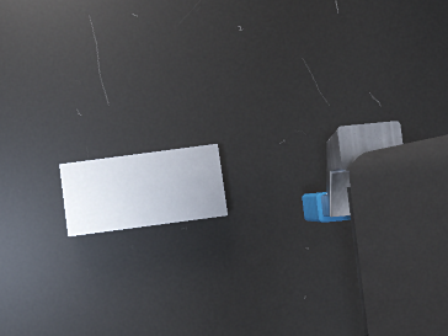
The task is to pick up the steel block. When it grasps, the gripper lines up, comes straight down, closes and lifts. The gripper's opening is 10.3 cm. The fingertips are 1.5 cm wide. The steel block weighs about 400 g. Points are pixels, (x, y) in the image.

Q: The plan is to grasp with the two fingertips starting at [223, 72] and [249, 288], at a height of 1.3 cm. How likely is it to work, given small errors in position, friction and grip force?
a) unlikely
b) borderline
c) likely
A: a
